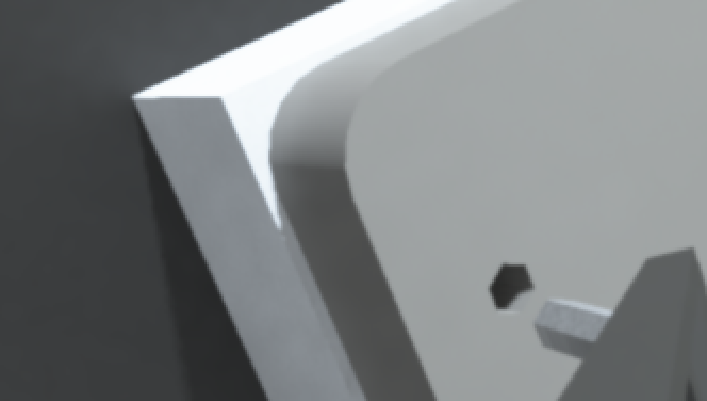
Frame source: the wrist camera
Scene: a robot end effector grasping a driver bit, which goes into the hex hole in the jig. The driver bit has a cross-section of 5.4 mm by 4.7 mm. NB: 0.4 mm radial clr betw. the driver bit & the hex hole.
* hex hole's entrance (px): (511, 288)
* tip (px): (556, 323)
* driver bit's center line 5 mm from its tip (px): (577, 329)
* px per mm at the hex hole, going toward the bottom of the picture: 9.2
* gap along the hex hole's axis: 13.6 mm
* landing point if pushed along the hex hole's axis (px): (480, 308)
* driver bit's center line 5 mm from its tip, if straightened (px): (586, 329)
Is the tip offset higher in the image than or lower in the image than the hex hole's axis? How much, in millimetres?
2.7 mm lower
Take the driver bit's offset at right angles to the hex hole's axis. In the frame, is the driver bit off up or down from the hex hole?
down
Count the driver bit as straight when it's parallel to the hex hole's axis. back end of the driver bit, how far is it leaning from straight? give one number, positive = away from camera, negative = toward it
-12°
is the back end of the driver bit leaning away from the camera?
no
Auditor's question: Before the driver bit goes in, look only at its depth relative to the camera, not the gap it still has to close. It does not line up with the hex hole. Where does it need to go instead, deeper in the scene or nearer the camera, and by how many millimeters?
Deeper in the scene, 3.5 mm
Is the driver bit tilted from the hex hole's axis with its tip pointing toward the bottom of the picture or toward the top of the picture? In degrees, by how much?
2° up
